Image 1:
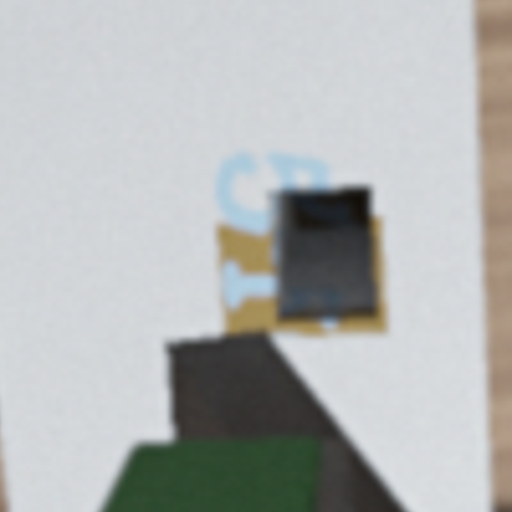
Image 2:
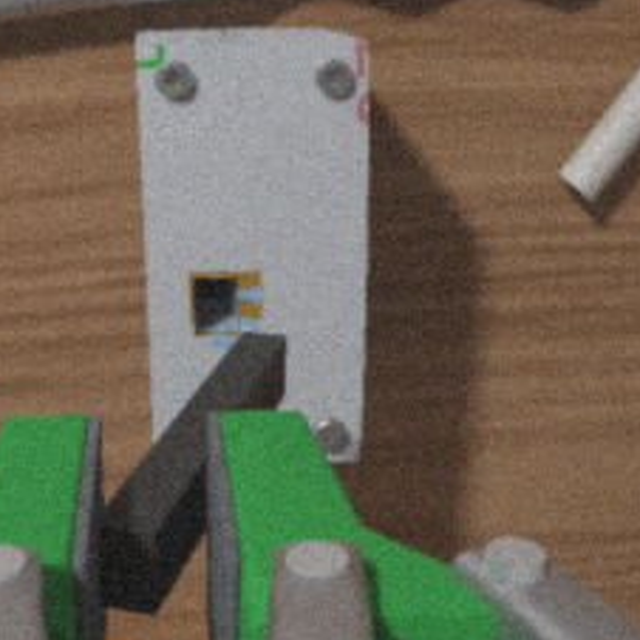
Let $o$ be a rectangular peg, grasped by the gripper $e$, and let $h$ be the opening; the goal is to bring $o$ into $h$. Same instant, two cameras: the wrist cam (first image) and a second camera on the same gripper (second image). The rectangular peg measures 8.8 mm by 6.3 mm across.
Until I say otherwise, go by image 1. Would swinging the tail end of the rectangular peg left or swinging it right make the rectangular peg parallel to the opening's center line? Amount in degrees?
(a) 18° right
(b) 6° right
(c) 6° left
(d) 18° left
d
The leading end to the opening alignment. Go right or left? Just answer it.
right
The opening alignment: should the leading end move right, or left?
right
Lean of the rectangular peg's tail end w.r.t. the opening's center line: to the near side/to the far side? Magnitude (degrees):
4° to the near side
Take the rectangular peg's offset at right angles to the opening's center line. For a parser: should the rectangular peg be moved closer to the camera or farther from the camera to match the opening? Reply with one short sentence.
It should be moved closer to the camera.
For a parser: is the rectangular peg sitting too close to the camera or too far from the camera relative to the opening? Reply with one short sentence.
It is too far from the camera.
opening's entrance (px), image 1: (323, 255)
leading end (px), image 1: (219, 403)
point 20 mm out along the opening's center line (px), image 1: (309, 353)
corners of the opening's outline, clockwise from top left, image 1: (266, 188), (372, 184), (379, 319), (276, 324)
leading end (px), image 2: (264, 363)
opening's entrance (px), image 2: (216, 307)
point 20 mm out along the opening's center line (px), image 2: (224, 346)
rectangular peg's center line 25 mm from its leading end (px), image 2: (218, 431)
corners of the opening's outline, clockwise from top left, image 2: (192, 278), (238, 276), (239, 335), (194, 336)
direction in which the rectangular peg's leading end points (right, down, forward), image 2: [0.34, -0.44, 0.83]
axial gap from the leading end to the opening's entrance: 28.0 mm
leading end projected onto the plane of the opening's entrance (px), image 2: (247, 305)
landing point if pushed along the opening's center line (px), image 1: (251, 258)
